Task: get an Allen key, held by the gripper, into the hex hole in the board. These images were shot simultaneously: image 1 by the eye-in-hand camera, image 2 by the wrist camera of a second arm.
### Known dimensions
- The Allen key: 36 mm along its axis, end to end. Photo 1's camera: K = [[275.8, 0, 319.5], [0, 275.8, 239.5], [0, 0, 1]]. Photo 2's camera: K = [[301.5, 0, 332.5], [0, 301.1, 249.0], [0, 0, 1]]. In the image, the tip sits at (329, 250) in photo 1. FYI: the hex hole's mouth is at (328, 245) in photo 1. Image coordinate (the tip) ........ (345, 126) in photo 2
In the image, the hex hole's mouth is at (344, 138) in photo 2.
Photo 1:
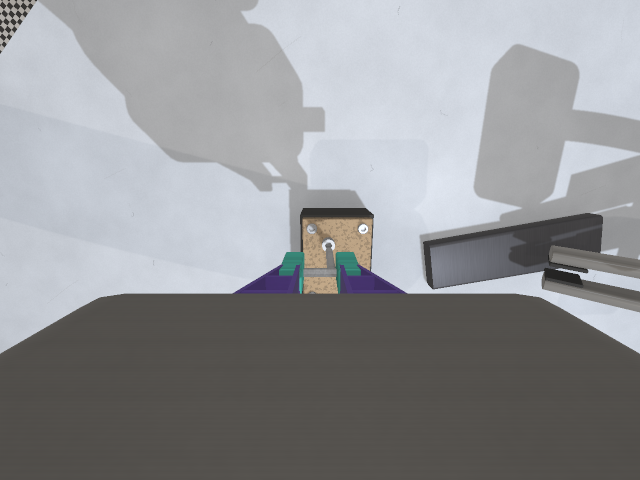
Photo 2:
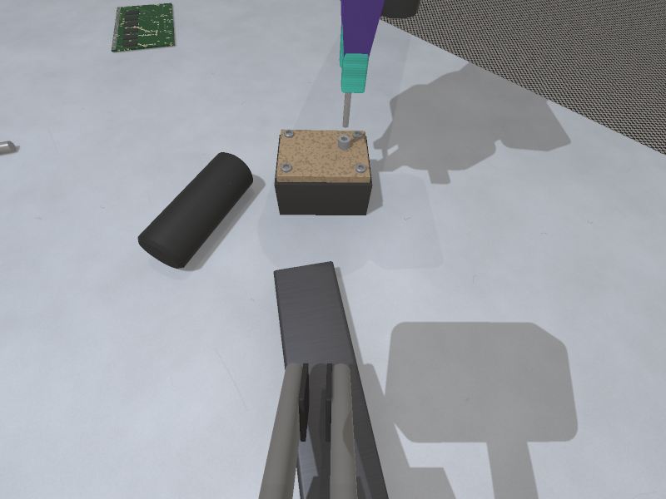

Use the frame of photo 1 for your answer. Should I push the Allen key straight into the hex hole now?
Yes. It's lined up and straight, so push it straight in.
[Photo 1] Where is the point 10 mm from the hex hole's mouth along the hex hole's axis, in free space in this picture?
(329, 250)
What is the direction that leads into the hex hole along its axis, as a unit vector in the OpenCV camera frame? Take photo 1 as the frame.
[0.00, -0.25, 0.97]
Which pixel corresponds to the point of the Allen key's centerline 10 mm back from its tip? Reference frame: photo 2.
(346, 110)
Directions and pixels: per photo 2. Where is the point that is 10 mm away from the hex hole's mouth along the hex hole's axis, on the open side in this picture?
(345, 123)
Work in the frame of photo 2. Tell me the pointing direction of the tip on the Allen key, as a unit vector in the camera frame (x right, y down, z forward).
[-0.04, 0.52, 0.86]
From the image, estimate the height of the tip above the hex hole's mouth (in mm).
8.5
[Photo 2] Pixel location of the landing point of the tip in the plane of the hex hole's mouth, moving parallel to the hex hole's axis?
(344, 138)
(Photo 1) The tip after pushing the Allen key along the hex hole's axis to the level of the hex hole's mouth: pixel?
(328, 245)
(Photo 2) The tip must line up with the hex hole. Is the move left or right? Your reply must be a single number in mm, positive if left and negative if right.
0.0
